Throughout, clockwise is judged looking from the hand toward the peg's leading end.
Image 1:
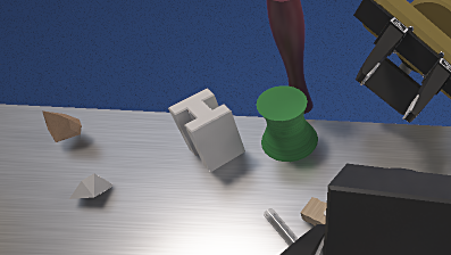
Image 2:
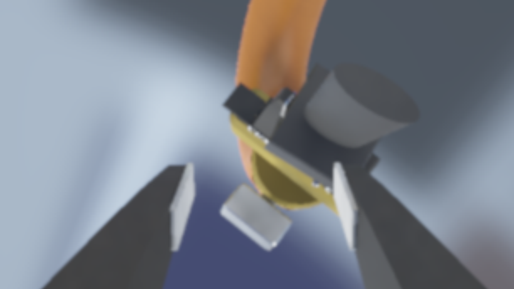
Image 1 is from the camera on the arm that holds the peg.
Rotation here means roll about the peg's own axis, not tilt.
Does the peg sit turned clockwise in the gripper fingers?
Yes

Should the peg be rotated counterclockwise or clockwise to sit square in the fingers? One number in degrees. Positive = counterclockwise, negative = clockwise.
+6

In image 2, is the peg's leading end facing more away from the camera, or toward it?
Toward
